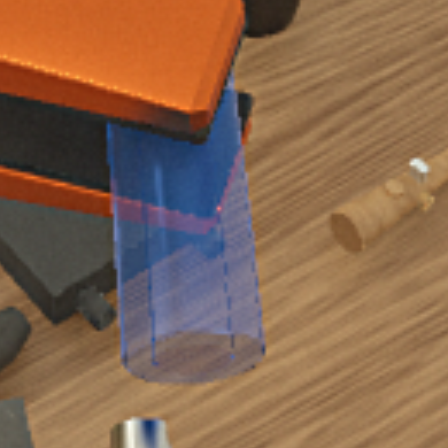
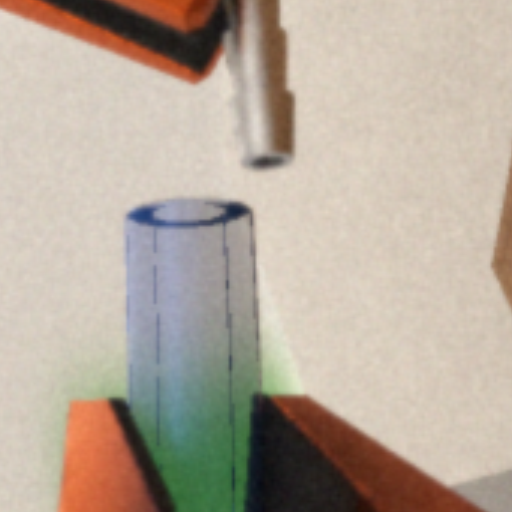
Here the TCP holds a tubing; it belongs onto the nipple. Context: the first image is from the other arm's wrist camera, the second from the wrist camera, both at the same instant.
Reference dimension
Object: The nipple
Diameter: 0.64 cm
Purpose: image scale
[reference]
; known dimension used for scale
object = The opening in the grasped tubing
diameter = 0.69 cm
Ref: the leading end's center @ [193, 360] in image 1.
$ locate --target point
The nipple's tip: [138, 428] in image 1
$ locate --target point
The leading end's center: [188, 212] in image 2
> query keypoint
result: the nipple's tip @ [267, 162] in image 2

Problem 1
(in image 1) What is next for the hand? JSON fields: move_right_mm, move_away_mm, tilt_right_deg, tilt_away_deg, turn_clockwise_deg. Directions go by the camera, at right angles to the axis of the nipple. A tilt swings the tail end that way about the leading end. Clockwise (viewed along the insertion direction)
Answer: {"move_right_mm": -5.5, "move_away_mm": 6.7, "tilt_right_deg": -3, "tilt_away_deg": 1, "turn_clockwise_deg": 0}

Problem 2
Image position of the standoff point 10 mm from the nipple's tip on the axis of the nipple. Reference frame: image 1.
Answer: [127, 325]

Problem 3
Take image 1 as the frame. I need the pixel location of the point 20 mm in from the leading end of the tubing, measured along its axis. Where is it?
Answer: [176, 156]

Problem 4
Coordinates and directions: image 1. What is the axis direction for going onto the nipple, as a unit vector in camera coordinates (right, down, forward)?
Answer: [0.03, 0.91, -0.42]

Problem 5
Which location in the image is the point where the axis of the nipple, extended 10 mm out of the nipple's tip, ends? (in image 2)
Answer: [276, 267]

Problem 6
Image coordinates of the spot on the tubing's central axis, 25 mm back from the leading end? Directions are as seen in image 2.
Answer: [196, 479]

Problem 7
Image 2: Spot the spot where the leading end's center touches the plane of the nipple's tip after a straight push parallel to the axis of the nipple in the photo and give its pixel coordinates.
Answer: [186, 182]

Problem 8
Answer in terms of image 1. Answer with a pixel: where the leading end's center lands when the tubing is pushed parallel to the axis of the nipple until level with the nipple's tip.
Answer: [198, 394]

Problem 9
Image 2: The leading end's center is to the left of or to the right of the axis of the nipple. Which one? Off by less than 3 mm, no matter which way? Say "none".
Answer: left

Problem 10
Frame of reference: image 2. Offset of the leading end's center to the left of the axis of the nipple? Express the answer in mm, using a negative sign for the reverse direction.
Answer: 7.7
